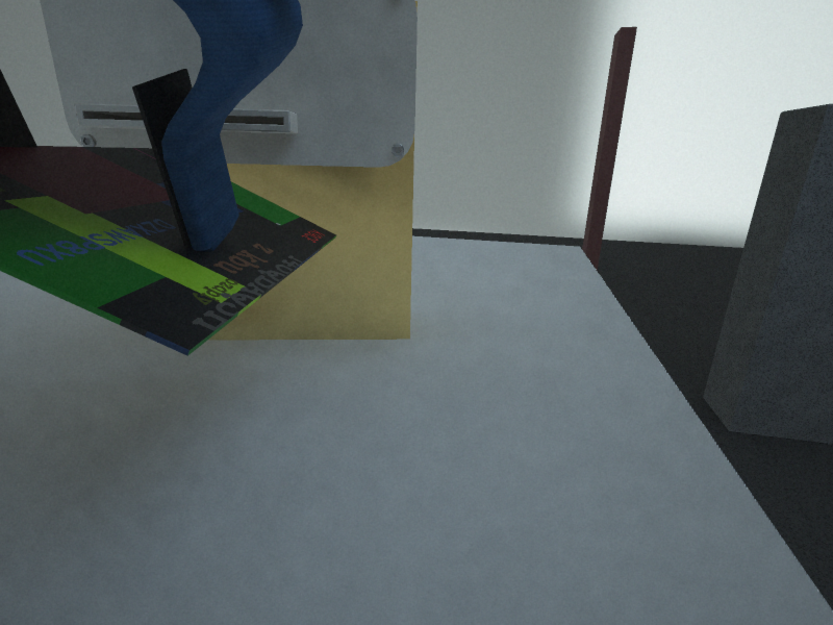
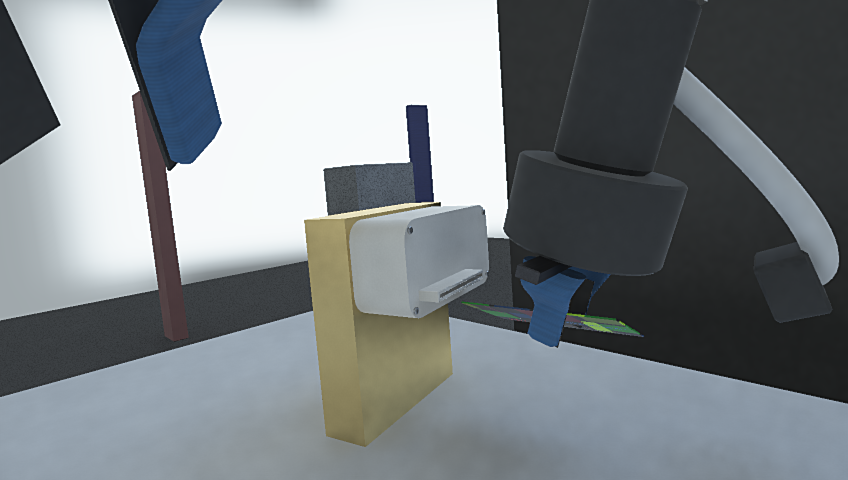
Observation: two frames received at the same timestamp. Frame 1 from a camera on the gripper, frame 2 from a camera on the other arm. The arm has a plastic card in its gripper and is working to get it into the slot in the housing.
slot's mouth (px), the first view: (184,117)
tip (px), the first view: (253,194)
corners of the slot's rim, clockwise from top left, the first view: (83,110), (281,117), (281,124), (85,118)
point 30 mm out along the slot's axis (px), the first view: (129,108)
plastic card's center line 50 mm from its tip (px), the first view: (152,215)
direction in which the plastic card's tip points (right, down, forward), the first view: [0.04, -0.34, 0.94]
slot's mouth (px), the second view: (463,284)
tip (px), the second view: (483,310)
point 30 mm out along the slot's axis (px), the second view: (511,287)
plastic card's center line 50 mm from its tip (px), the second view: (562,320)
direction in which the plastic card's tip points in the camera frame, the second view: [-0.79, -0.01, 0.61]
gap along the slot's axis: 4 mm
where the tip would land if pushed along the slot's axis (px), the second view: (478,310)
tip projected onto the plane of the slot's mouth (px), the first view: (256,193)

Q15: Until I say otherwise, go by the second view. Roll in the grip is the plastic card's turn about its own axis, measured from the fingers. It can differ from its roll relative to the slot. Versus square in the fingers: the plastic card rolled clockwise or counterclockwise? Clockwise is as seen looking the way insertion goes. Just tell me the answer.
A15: clockwise

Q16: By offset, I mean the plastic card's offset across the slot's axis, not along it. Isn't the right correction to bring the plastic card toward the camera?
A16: Yes

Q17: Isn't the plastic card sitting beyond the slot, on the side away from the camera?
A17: Yes

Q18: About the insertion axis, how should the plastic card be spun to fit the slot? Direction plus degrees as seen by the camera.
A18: CCW 26°

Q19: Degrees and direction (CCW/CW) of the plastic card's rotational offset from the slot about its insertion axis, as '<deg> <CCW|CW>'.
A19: 26 CW

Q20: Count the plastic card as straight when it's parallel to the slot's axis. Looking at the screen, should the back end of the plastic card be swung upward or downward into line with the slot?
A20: upward

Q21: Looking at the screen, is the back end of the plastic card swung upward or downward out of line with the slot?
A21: downward

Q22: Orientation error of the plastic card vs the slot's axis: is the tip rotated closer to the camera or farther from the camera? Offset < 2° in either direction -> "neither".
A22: farther

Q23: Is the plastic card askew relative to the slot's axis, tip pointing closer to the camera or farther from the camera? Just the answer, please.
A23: farther
